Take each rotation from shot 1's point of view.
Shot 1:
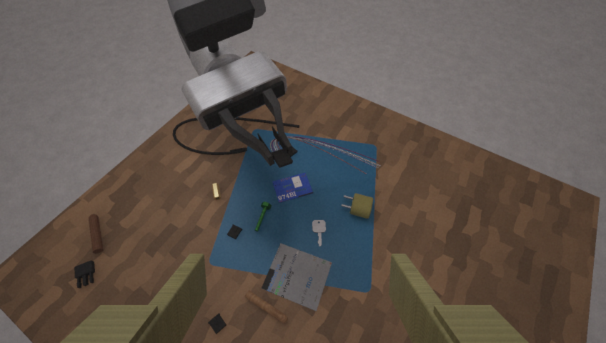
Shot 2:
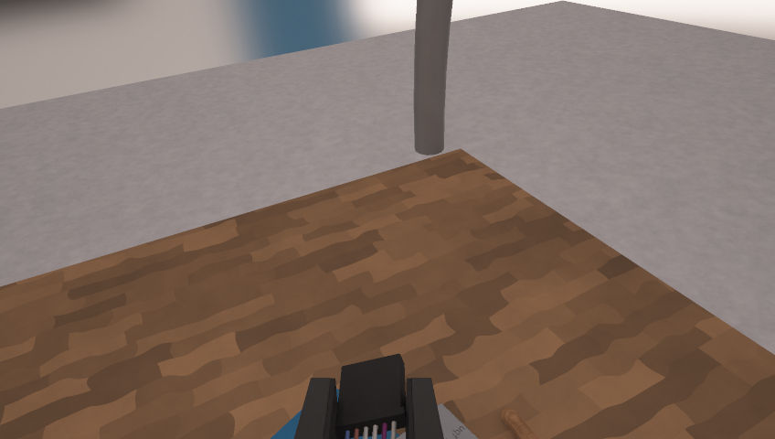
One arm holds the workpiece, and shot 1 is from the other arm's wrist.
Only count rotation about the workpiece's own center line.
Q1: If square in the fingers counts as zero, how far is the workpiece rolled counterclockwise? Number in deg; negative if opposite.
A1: -18
